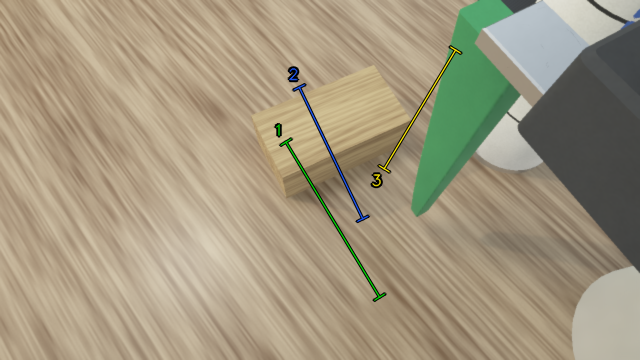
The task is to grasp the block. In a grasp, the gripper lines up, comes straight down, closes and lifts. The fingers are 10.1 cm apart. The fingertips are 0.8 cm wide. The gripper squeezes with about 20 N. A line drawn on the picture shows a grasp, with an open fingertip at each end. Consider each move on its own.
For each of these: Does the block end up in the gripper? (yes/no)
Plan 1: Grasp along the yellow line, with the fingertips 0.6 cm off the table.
no
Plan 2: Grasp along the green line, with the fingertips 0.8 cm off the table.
no
